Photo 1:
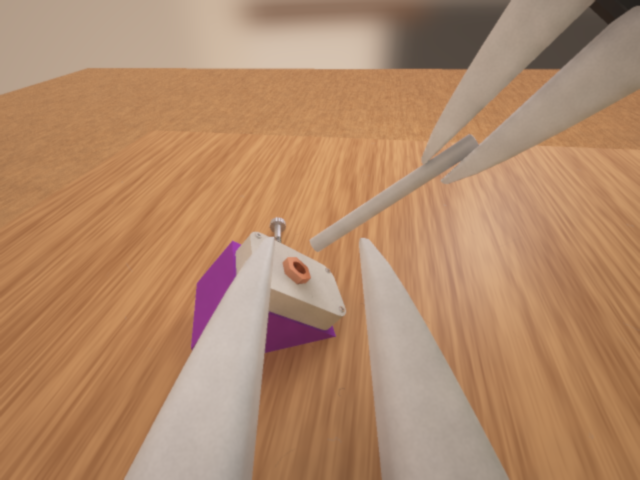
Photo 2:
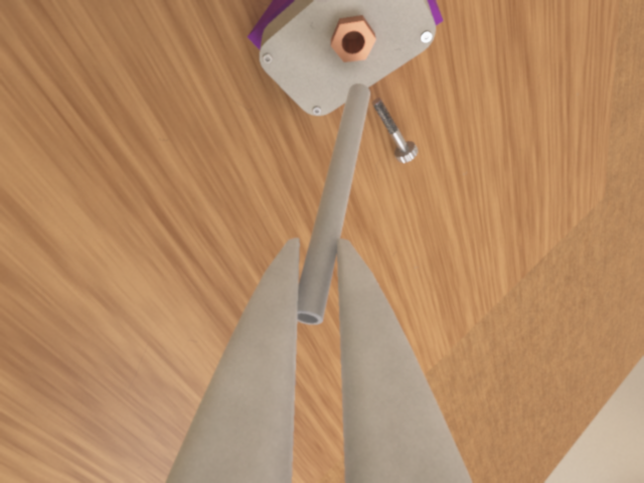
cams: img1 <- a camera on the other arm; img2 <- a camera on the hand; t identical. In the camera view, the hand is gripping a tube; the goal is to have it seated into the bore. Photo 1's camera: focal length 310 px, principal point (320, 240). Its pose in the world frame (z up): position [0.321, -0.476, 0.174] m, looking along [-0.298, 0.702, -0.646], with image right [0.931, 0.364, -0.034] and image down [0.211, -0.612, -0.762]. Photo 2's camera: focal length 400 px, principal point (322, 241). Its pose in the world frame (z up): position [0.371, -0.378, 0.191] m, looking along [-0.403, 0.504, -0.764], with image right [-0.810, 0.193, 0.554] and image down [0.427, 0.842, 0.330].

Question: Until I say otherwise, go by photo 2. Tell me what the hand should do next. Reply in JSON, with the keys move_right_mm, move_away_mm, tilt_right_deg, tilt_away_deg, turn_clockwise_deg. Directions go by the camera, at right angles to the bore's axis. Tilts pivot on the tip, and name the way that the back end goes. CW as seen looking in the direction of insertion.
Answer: {"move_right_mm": -0.4, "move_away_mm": -17.5, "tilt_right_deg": 12, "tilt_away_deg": 0, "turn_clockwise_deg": 0}
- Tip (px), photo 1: (314, 245)
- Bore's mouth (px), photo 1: (299, 267)
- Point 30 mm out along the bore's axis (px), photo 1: (333, 233)
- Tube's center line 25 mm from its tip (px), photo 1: (346, 224)
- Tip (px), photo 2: (359, 93)
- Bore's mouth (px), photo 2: (353, 42)
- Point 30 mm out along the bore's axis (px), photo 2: (357, 85)
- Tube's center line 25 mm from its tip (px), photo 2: (350, 131)
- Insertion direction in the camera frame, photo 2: [-0.01, -0.82, 0.58]
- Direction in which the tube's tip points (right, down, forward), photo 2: [0.20, -0.82, 0.54]
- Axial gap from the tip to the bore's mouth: 10 mm
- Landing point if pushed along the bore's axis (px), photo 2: (357, 80)
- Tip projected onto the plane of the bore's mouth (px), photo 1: (304, 255)
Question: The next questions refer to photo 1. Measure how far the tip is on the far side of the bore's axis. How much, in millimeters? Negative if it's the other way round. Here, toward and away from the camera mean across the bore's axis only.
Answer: 17
